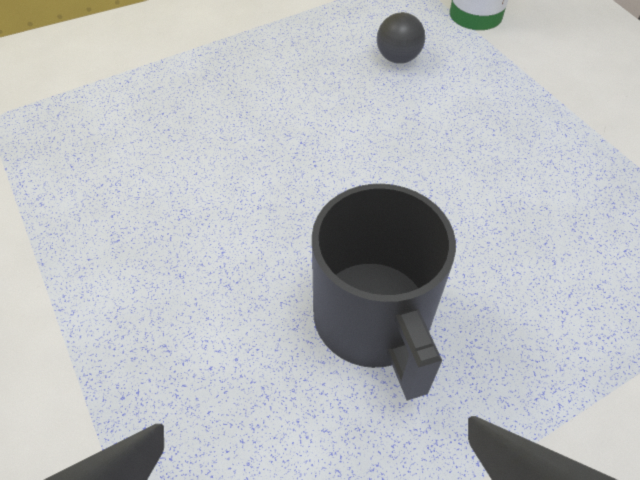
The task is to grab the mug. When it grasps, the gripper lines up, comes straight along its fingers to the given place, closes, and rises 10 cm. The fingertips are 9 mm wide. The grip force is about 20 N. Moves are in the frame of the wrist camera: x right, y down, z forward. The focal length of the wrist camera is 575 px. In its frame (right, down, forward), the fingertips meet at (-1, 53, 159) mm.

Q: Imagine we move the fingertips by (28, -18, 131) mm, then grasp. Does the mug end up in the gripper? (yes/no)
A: yes
